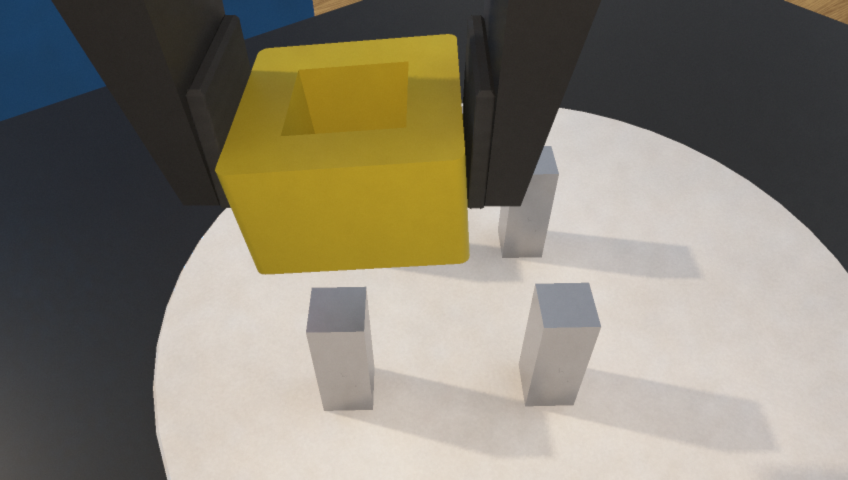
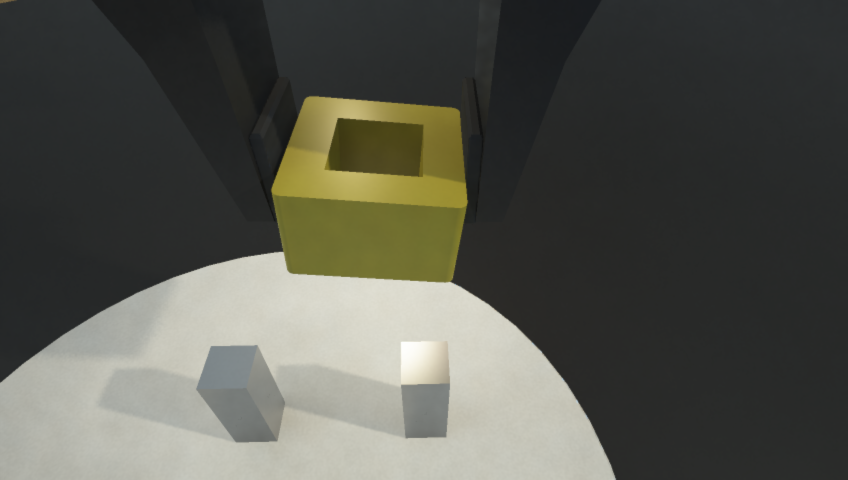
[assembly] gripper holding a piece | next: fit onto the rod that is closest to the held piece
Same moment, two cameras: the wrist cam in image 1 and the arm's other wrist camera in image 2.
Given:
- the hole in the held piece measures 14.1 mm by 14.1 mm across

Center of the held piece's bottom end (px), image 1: [368, 198]
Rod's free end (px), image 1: [337, 308]
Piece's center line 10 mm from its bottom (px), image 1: [357, 139]
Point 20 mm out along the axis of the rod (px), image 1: [325, 233]
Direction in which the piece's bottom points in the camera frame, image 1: [0.08, 0.69, 0.72]
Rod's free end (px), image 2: [425, 362]
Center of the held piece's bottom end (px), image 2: [376, 222]
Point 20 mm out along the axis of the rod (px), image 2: [424, 307]
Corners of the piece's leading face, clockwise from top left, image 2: [314, 172], [448, 181], [452, 284], [285, 274]
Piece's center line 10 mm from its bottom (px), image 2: [377, 178]
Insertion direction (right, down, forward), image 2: [0.00, 0.69, 0.72]
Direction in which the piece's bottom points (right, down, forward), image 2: [-0.09, 0.69, 0.72]
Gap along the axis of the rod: 35 mm
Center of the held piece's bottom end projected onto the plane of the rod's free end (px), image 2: [388, 332]
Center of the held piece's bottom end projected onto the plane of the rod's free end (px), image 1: [380, 343]

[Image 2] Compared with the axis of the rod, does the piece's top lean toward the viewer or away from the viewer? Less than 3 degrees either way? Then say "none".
none

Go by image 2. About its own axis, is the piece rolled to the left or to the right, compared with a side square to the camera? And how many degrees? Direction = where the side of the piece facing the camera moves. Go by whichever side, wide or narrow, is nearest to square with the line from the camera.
4.0 degrees left

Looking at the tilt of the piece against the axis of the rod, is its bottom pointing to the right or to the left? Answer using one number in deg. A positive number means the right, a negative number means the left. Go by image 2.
-5.0

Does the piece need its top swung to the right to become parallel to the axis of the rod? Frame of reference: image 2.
No

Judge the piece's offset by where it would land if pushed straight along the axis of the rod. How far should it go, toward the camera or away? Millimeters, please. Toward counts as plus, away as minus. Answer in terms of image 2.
+8 mm

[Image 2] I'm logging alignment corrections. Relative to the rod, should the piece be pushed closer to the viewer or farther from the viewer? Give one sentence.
It should be pushed closer to the viewer.

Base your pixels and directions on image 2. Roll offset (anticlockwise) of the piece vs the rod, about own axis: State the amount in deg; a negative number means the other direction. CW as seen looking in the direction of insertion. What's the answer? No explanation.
-1.5

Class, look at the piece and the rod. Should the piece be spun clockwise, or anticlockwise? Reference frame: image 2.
anticlockwise

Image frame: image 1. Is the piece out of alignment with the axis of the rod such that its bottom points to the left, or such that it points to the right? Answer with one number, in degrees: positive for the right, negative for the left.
4.9

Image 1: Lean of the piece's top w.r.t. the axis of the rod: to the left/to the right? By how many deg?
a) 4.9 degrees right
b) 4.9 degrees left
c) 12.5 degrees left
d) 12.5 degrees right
b

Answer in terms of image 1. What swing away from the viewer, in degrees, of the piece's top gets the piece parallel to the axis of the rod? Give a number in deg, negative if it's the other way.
-1.0
